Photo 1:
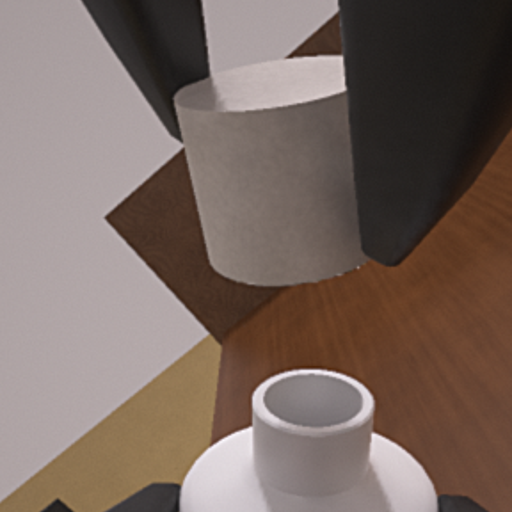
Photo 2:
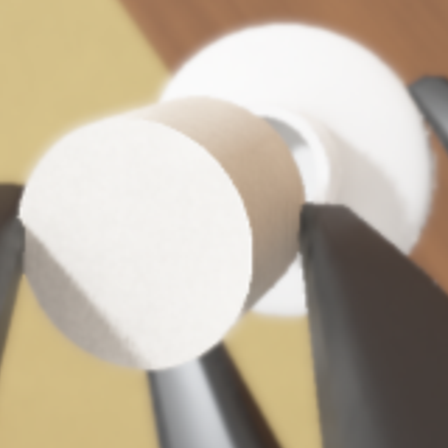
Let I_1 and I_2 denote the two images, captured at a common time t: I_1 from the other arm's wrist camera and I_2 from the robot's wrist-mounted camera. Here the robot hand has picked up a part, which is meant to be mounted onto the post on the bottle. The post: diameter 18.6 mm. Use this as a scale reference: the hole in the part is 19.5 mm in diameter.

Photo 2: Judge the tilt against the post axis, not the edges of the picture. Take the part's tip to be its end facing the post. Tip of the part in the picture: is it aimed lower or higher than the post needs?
higher
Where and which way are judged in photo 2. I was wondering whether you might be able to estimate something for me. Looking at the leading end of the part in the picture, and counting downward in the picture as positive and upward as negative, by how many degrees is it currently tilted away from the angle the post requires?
-8°
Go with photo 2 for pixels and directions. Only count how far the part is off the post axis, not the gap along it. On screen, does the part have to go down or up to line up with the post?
Up
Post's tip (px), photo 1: [313, 398]
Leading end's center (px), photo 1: [298, 244]
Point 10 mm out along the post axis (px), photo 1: [316, 340]
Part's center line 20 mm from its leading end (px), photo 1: [275, 87]
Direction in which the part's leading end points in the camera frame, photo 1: [0.13, 0.82, 0.56]
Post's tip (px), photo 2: [259, 172]
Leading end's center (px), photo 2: [201, 202]
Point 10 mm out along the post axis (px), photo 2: [243, 174]
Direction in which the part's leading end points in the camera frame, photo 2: [0.38, -0.07, 0.92]
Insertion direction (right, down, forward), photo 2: [0.29, 0.08, 0.95]
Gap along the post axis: 2.49 cm
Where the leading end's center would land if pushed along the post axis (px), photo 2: [246, 192]
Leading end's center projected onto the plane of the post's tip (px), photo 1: [294, 402]
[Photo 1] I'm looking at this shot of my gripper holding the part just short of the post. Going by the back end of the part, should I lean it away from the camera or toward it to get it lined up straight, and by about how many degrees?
Away from the camera, 4°
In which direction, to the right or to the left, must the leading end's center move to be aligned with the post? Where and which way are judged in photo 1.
Right
